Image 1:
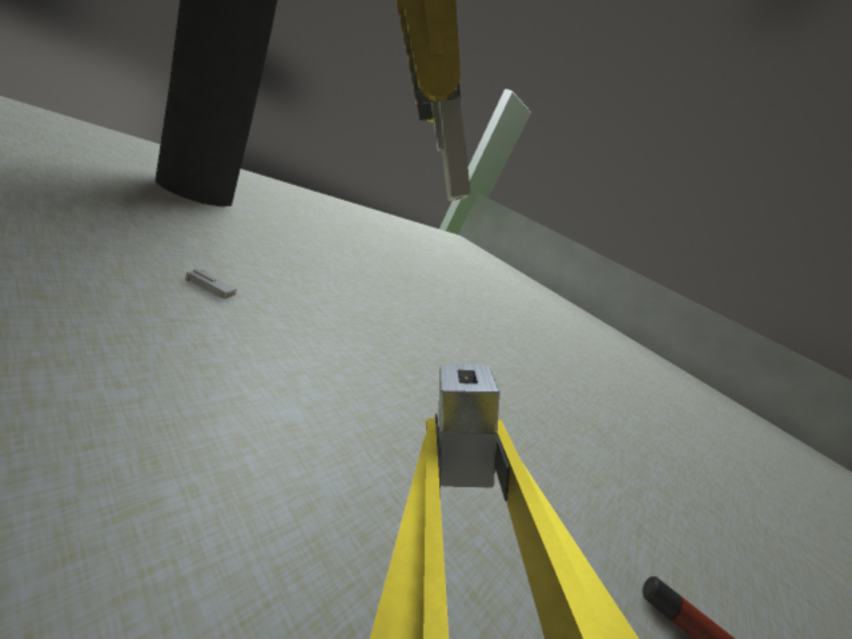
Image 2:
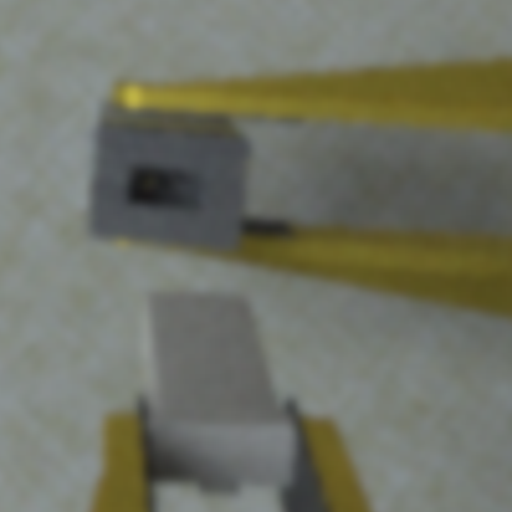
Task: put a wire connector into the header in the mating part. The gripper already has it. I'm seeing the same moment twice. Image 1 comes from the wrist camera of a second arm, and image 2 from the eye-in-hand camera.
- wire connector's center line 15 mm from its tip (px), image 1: x=451, y=137
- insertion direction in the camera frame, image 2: [-0.02, -0.08, 1.00]
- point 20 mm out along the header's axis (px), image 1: x=469, y=310
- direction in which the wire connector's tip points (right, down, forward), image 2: [-0.02, -0.23, 0.97]
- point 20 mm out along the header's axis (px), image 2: x=178, y=216
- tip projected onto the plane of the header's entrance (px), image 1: x=453, y=375
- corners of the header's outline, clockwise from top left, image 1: x=456, y=369, x=474, y=370, x=478, y=384, x=459, y=383
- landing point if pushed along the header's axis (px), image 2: x=163, y=216
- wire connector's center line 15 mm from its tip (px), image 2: x=207, y=382
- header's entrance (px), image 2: x=168, y=188
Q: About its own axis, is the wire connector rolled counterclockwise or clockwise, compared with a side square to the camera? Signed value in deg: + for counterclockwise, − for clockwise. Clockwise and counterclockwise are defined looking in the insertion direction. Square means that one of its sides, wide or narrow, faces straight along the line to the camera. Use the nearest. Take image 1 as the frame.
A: 8
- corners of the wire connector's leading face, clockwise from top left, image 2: x=143, y=290, x=246, y=292, x=244, y=338, x=141, y=335
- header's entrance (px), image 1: x=467, y=376
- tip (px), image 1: x=459, y=198
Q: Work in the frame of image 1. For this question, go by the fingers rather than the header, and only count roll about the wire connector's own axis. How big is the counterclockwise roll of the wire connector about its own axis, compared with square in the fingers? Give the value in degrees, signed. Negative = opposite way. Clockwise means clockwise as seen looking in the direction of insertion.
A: 0
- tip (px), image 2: x=194, y=314
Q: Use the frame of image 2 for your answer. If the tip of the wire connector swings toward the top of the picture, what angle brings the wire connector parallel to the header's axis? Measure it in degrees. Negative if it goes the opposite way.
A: -9
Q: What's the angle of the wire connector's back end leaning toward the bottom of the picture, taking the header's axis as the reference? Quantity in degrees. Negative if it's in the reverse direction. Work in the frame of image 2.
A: 9
